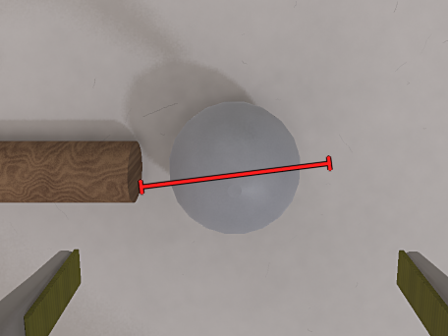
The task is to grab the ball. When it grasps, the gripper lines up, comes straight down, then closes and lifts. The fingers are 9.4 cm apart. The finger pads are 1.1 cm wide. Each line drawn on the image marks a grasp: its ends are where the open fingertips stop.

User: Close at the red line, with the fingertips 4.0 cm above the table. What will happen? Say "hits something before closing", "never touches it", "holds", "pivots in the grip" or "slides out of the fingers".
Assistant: holds
